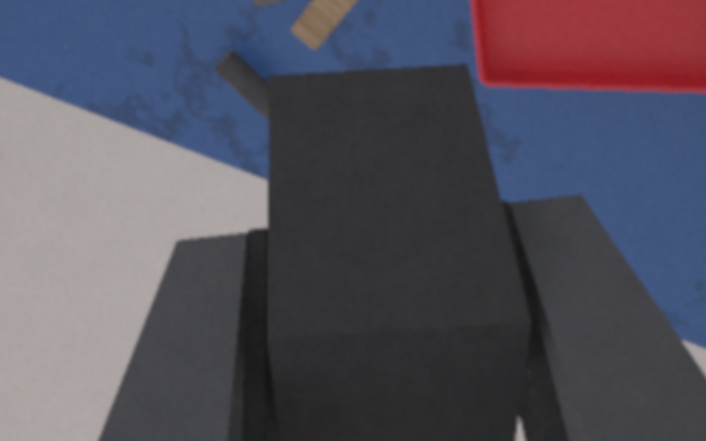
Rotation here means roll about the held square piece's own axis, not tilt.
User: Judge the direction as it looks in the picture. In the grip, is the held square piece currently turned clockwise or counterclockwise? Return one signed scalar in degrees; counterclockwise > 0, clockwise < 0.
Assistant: -4.0
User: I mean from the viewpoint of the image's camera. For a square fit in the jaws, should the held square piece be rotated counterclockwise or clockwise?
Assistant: counterclockwise
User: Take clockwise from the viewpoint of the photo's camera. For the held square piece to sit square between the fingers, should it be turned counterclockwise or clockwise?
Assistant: counterclockwise
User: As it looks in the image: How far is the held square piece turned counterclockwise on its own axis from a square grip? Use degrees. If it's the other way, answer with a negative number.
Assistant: -4.0
